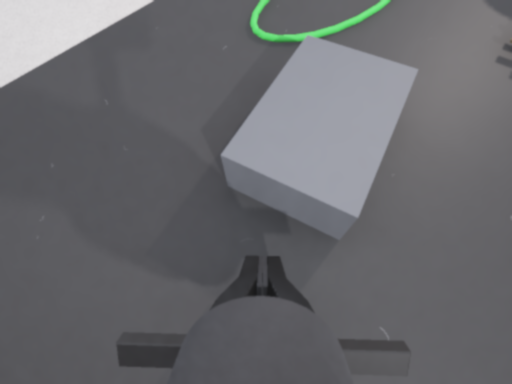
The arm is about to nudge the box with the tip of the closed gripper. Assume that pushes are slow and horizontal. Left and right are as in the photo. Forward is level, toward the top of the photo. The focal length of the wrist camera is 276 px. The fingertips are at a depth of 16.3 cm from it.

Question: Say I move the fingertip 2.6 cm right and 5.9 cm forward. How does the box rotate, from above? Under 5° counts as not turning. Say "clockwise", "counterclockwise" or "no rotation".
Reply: no rotation

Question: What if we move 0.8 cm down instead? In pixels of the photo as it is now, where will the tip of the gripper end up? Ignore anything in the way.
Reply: [262, 268]
